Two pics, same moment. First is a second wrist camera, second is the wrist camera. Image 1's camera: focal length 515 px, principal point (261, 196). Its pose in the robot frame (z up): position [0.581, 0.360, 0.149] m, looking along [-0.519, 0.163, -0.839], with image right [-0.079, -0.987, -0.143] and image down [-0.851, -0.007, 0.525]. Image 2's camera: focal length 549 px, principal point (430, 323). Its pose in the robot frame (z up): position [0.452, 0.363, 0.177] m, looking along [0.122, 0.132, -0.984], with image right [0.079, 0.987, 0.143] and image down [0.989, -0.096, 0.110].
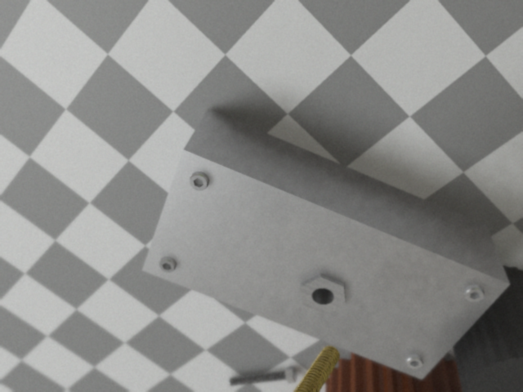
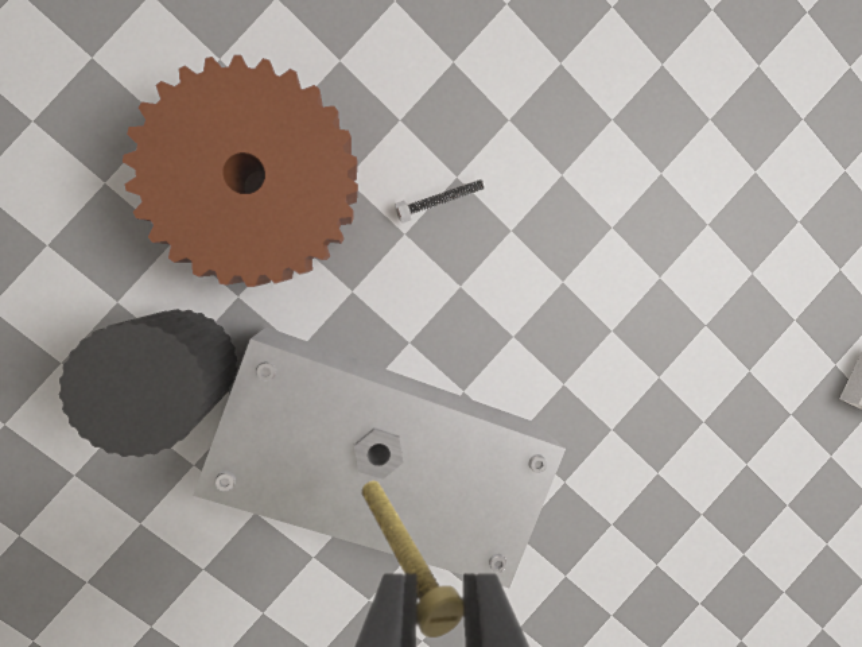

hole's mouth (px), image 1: (322, 296)
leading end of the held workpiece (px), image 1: (331, 353)
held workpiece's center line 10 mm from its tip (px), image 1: (314, 379)
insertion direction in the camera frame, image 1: [0.14, -0.52, 0.84]
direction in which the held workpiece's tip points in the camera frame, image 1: [0.44, -0.22, 0.87]
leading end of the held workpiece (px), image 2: (370, 488)
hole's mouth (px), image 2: (378, 454)
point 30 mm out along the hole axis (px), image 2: (387, 514)
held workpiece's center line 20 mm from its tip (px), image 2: (412, 563)
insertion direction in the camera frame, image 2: [-0.14, -0.11, 0.98]
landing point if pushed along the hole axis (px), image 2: (367, 457)
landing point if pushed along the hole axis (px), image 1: (333, 296)
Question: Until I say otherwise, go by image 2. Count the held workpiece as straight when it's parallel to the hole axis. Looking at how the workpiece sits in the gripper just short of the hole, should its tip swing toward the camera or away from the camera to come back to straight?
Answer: Its tip should swing 19° away from the camera.
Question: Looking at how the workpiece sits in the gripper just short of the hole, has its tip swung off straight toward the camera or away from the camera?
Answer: Its tip has swung 19° toward the camera.
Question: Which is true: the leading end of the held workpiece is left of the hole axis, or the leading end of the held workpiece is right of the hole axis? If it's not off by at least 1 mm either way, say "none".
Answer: left
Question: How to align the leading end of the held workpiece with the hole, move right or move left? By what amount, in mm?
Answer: 2.5 mm right
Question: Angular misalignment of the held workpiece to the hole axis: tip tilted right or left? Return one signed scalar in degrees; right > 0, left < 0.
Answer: -16
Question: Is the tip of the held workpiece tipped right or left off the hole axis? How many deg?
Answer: 16° left
